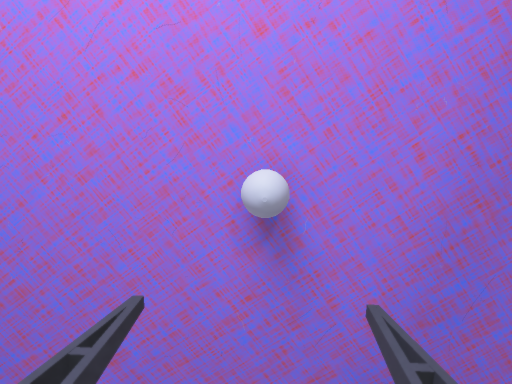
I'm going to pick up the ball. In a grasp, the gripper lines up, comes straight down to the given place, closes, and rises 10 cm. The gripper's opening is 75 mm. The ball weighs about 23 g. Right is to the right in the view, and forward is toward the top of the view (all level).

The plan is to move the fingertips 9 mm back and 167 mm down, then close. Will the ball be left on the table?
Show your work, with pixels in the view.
Open fingertips: [222, 203] and [309, 205]
Their height above the table: 23 mm
Way in: clear.
The fingers overlap it by 17 mm from their tips.
Width at the pads: 38 mm
Once gripped, the pads press on it about 20° from head-on.
Weight: about 23 g
Center of mass: [265, 193], 9 mm horizontally from the middle of where it's gripped
The pads can hold that.
Answer: No.

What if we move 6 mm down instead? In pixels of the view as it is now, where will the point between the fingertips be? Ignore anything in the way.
[254, 295]

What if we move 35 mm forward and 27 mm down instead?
[257, 188]

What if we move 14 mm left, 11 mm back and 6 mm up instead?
[210, 345]

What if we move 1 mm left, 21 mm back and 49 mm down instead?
[257, 287]
